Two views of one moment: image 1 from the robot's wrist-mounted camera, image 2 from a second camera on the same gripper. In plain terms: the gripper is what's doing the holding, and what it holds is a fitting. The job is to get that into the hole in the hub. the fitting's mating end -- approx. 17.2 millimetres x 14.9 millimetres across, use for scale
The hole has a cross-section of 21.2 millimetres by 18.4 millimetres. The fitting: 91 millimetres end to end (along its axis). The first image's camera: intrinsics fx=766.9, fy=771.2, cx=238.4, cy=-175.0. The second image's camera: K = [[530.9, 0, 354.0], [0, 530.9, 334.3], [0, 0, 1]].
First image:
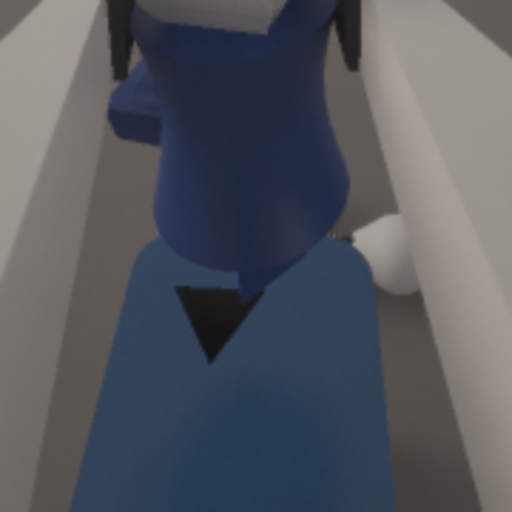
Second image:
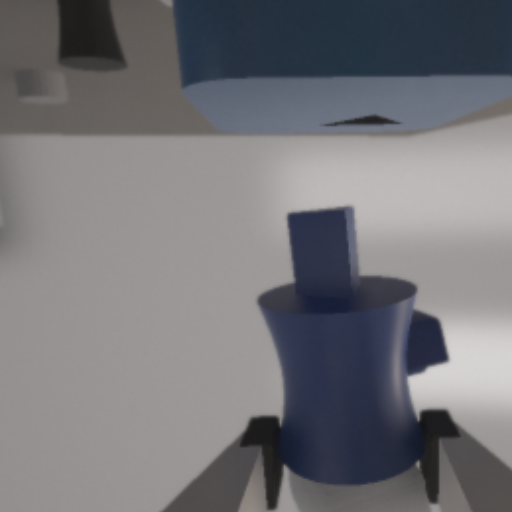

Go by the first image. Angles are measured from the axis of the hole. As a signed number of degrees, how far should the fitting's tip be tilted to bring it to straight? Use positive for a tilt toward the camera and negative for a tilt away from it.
-1.5°
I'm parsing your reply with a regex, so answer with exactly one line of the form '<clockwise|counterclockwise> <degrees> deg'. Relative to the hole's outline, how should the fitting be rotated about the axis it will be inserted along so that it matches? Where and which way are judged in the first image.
counterclockwise 16.2 deg
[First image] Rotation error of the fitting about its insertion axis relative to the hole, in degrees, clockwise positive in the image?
+16.2
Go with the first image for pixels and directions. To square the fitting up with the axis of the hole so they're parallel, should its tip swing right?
no
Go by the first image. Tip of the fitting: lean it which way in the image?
Left
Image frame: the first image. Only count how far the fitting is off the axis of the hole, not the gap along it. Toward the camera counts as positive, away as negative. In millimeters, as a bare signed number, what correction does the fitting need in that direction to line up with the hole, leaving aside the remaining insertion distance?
-7.2
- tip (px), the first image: (259, 266)
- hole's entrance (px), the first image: (216, 312)
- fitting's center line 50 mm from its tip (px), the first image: (238, 44)
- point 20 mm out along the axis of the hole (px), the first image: (212, 237)
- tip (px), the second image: (328, 209)
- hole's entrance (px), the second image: (365, 121)
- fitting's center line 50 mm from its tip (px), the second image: (347, 408)
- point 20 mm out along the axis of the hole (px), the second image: (368, 210)
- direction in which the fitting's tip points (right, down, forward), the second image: [-0.08, -0.95, -0.29]
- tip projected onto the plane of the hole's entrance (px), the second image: (324, 119)
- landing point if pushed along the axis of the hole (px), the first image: (261, 340)
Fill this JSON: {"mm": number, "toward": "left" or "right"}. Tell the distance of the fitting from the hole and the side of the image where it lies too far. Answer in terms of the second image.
{"mm": 9.3, "toward": "left"}
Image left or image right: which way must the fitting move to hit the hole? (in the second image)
Image right
